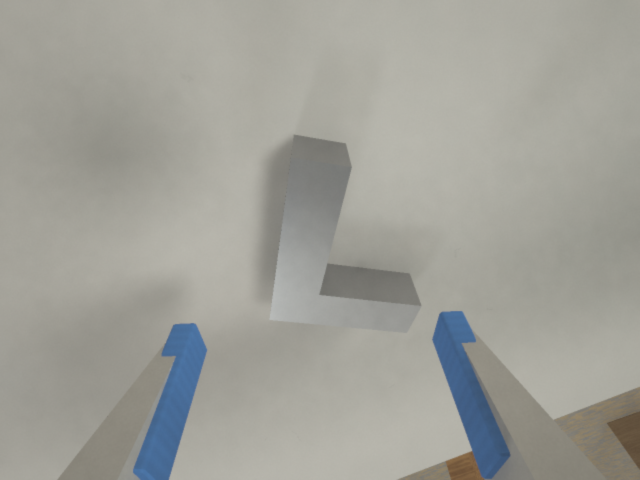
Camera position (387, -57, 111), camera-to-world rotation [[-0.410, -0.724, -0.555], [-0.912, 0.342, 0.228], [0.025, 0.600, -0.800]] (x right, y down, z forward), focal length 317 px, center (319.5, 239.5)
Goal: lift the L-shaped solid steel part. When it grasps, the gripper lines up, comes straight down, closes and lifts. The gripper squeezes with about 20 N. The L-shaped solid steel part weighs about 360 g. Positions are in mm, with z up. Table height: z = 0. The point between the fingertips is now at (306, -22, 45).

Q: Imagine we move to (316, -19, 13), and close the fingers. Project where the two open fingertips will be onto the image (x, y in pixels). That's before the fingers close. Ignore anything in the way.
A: (202, 258) and (398, 248)

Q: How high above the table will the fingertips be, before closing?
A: 13 mm

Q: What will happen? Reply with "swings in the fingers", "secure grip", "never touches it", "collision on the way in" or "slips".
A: secure grip
